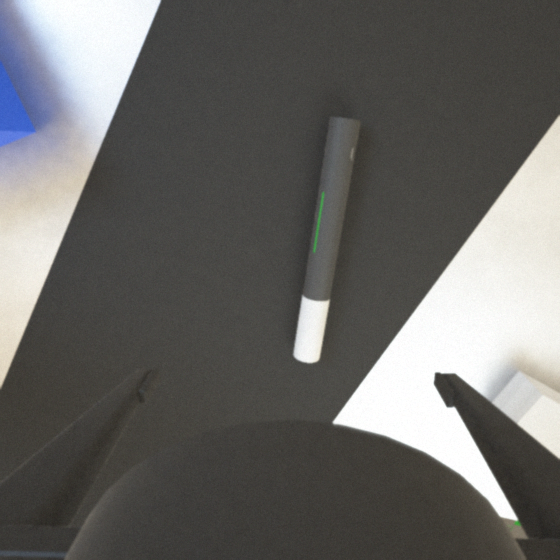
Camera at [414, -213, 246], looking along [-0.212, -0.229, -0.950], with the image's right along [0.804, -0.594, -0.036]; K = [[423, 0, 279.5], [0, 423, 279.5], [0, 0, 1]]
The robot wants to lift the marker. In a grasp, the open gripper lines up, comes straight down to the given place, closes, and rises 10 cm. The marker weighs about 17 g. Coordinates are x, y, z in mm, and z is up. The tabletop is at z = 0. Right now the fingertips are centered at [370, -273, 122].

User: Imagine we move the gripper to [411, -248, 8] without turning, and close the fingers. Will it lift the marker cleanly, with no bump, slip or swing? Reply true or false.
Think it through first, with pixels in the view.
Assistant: Open fingertips: [247, 198] and [411, 198]
Their height above the table: 8 mm
Way in: clear.
The fingers overlap it by 8 mm from their tips.
Width at the pads: 16 mm
Once gripped, the pads press on it about 10° from head-on.
Weight: about 17 g
Center of mass: [324, 248], 29 mm horizontally from the middle of where it's gripped
The pads can hold that.
Answer: true

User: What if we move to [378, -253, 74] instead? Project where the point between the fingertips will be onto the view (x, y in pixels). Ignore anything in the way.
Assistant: [280, 273]
